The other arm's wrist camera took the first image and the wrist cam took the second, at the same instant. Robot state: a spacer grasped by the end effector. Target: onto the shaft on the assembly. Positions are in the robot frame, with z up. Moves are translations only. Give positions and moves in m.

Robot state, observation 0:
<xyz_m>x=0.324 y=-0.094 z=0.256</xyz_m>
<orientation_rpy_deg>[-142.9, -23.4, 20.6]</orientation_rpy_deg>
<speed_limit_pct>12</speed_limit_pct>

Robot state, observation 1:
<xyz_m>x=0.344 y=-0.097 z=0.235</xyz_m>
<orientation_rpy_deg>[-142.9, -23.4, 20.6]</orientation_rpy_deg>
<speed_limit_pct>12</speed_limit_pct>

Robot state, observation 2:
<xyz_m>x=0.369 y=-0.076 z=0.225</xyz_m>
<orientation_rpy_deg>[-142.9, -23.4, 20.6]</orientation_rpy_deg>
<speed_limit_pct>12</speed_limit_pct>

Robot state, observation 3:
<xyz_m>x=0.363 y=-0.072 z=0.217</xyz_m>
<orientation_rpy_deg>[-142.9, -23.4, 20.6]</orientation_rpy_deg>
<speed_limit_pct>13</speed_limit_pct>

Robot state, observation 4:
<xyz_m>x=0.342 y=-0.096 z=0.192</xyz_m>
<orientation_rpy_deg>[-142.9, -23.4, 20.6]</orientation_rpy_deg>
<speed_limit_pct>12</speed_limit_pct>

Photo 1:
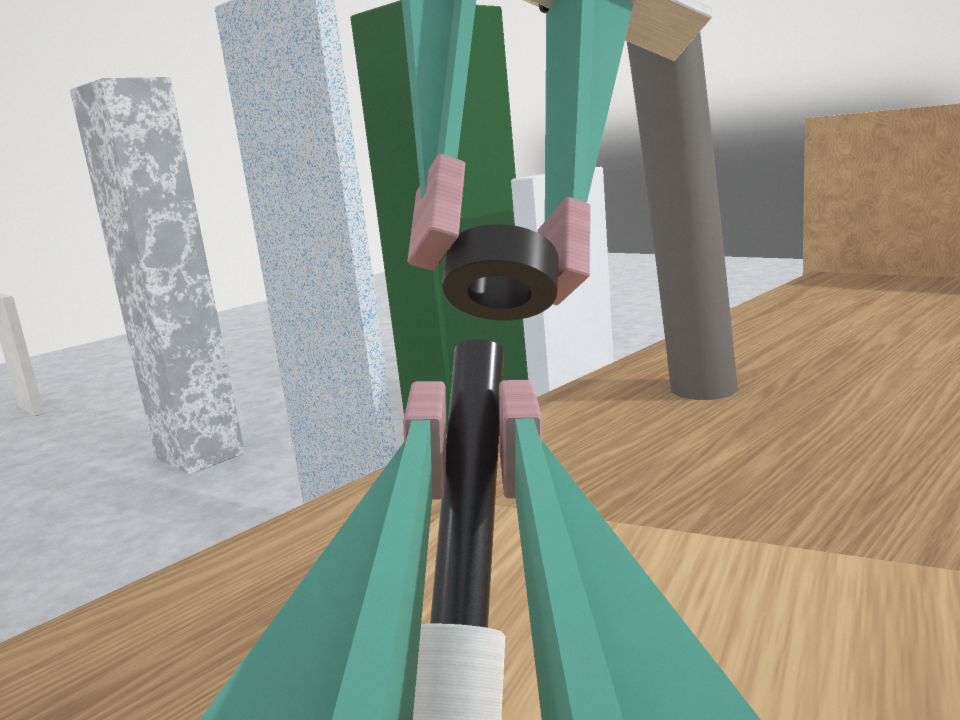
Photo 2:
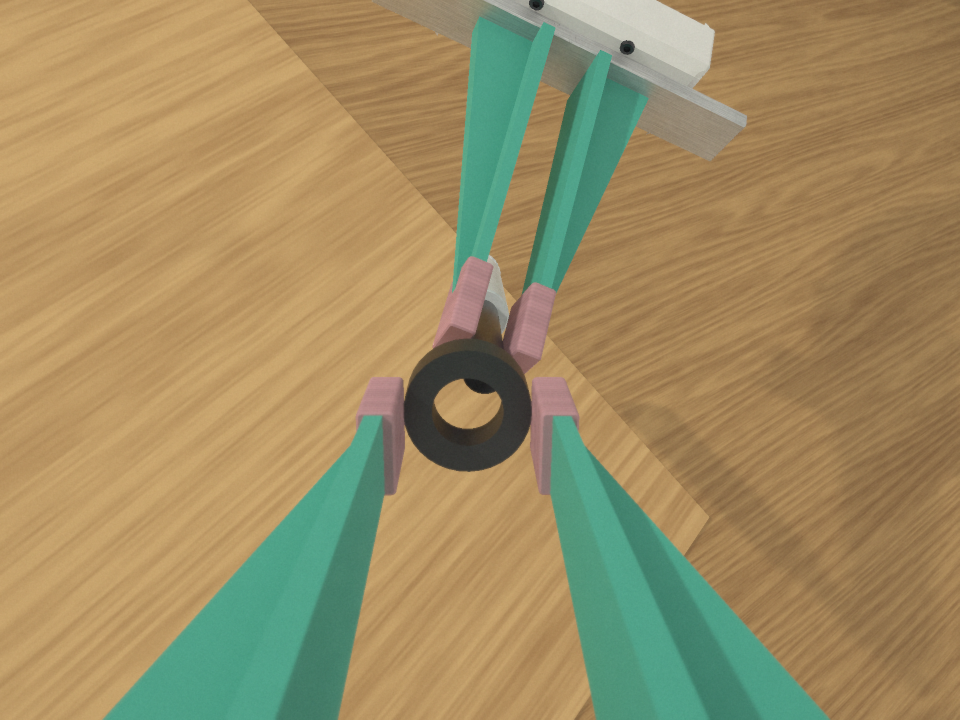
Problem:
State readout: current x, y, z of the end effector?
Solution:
x=0.342 y=-0.096 z=0.192
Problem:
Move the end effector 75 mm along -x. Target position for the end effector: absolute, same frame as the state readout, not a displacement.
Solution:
x=0.267 y=-0.096 z=0.192
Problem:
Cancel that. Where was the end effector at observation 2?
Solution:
x=0.369 y=-0.076 z=0.225
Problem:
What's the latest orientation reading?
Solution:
[-142.9, -23.4, 20.6]
